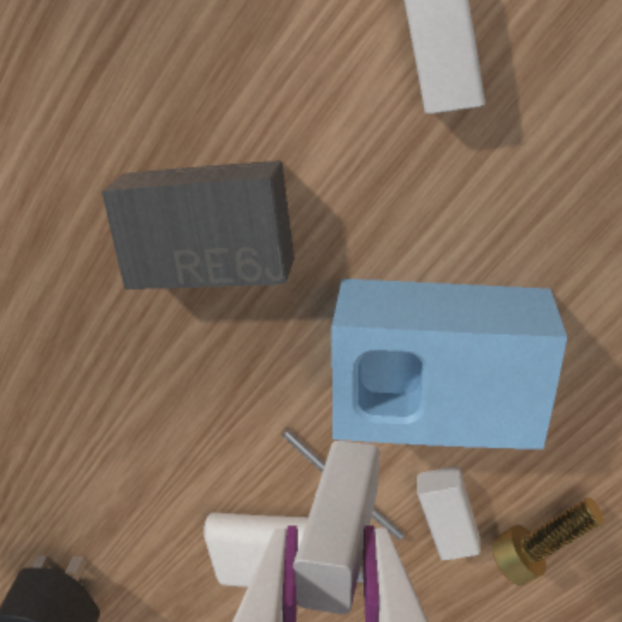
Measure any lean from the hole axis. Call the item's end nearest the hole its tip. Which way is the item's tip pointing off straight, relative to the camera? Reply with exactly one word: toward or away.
away
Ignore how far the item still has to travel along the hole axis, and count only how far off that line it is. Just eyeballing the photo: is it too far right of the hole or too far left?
It's too far left.
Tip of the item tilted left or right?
Right
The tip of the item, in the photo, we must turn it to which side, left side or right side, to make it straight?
left
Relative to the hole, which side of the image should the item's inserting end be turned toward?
Left
